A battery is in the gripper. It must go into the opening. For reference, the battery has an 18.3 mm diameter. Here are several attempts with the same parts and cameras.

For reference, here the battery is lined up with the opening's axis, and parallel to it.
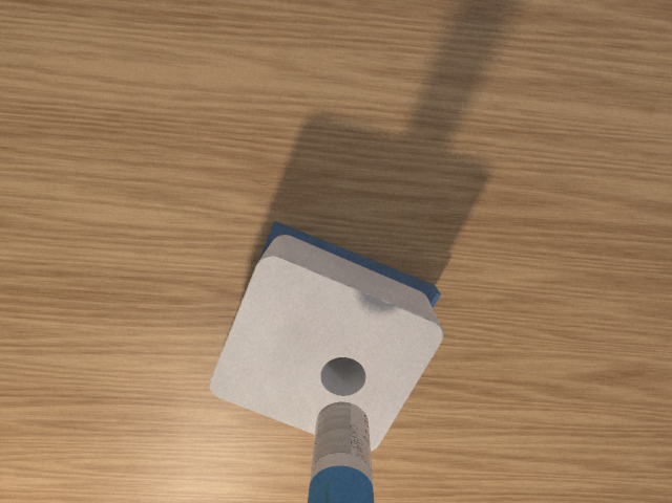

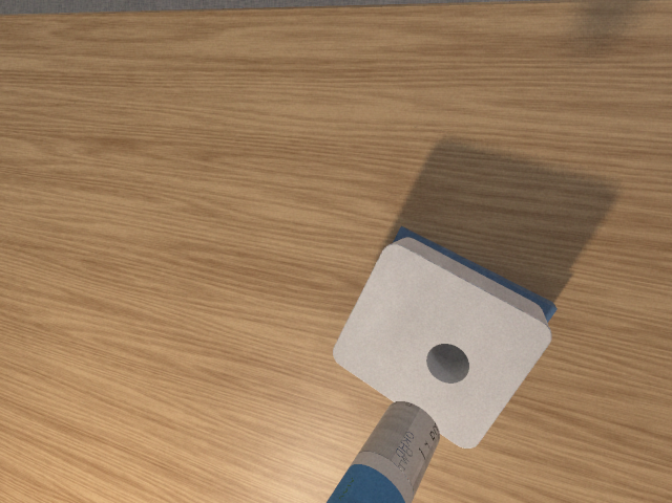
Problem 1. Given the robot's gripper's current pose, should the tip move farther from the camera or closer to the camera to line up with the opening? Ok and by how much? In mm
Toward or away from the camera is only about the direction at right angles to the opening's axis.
farther, 1 mm

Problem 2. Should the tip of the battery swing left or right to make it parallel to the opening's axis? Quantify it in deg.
left, 8 deg
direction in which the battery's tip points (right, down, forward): [0.55, -0.35, 0.76]
